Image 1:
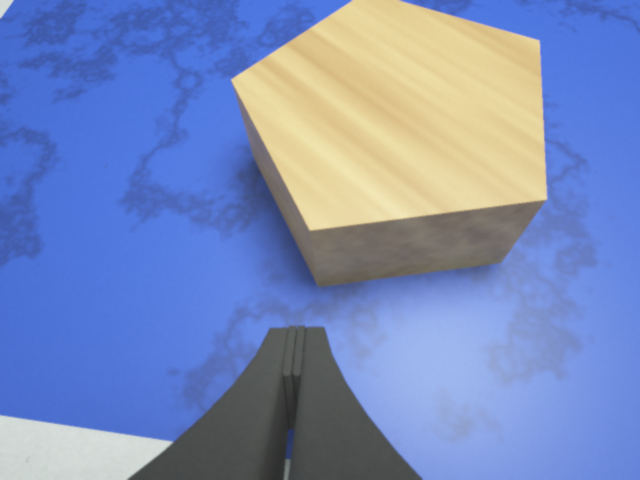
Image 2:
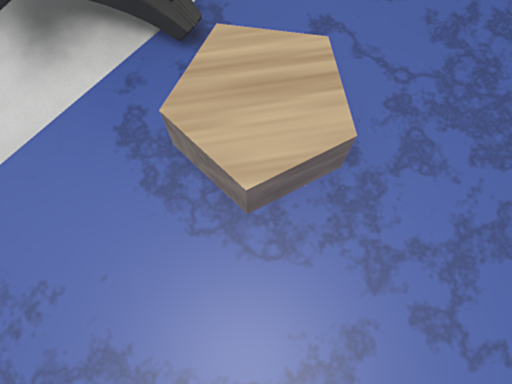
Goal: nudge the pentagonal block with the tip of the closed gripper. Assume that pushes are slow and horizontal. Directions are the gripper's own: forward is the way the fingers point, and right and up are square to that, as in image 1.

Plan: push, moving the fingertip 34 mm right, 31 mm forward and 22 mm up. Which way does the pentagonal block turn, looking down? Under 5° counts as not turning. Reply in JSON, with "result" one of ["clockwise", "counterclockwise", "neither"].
{"result": "counterclockwise"}

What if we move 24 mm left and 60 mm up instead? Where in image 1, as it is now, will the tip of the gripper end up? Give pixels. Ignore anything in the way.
(136, 81)
